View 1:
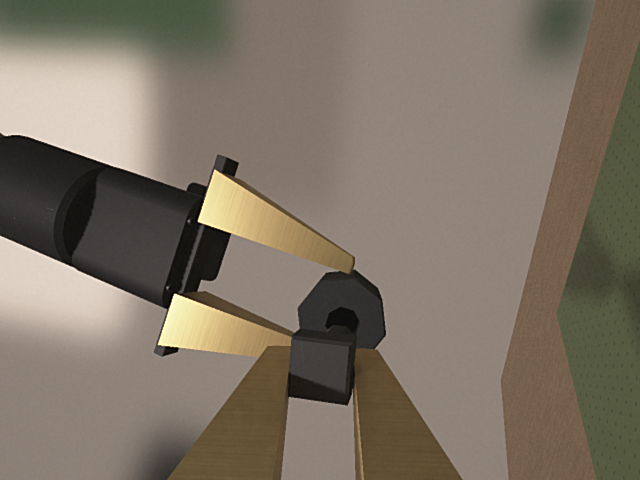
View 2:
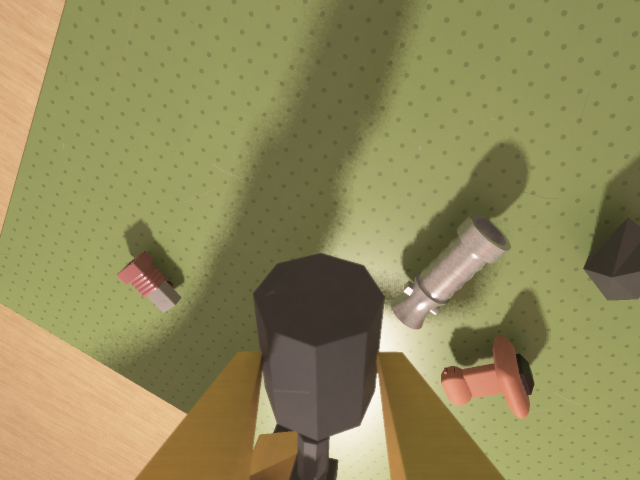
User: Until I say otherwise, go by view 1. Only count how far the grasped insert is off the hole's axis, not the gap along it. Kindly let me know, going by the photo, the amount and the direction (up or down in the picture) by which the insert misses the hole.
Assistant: Down, 2 mm
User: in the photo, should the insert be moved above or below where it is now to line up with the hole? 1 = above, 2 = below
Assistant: 1
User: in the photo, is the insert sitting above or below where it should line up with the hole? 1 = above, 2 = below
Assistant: 2
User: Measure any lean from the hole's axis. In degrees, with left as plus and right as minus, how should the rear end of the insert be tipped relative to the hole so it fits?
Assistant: -6°
